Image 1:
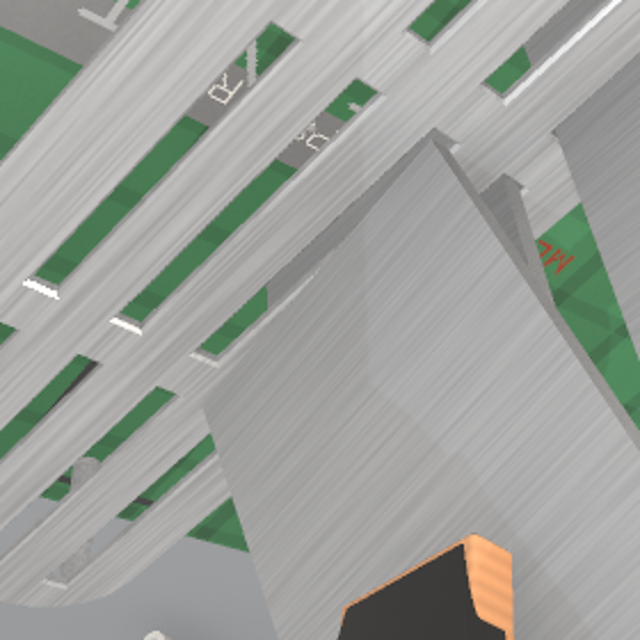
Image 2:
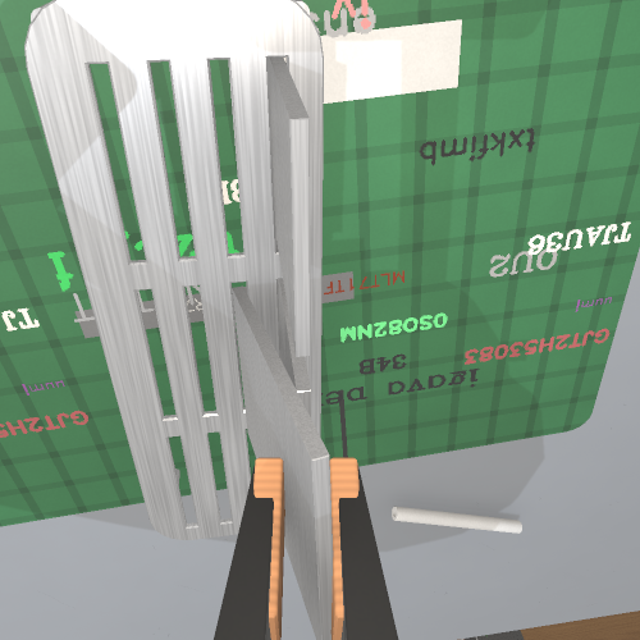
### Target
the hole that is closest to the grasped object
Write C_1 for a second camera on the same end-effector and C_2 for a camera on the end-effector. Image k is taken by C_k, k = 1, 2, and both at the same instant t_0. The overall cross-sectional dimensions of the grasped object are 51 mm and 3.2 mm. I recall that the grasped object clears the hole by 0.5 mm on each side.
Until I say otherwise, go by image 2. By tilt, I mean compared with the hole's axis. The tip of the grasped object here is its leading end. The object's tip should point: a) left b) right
b

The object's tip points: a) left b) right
a

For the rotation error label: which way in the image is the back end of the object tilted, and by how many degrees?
Right, 10°

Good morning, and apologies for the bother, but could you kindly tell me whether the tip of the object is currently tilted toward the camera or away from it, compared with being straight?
Away

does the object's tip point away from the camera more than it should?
yes

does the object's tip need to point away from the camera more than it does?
no
